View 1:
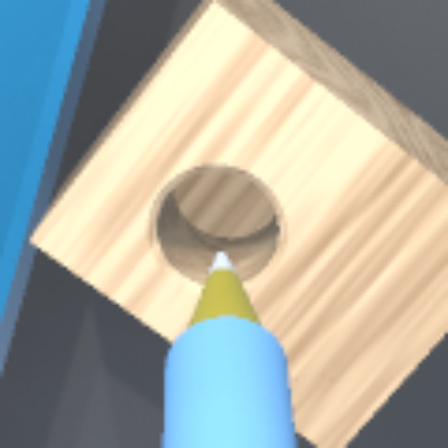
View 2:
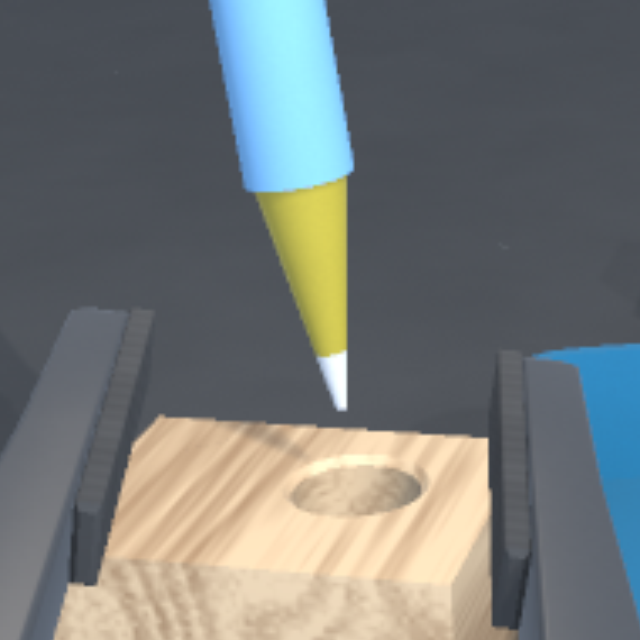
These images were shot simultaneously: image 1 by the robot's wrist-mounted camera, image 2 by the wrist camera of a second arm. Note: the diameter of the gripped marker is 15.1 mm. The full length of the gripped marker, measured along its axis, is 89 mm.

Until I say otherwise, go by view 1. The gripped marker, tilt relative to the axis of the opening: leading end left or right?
left

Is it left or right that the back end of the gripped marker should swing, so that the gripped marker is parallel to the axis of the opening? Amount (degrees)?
left, 6°

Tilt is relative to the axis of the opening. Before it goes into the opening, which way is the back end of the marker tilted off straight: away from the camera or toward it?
The back end is tilted 6° away from the camera.

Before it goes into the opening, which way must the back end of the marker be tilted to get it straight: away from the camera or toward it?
The back end must be tilted 6° toward the camera.

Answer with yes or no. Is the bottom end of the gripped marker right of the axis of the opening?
yes

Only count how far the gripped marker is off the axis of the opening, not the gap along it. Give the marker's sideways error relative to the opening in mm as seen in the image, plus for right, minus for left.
+1.4 mm
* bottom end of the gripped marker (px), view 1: (221, 256)
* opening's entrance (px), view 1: (217, 232)
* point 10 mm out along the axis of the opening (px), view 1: (212, 252)
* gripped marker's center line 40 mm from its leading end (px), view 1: (227, 397)
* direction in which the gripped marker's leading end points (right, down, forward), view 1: [-0.10, -0.48, 0.87]
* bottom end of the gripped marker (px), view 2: (341, 408)
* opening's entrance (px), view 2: (356, 484)
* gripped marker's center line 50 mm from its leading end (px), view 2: (277, 58)
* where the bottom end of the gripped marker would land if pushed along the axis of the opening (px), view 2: (346, 486)
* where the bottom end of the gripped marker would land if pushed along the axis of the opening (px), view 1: (227, 231)

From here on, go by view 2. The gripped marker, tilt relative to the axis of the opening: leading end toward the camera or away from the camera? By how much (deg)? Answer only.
toward, 5°

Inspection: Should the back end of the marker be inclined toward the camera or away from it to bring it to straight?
The back end should be inclined 5° toward the camera.
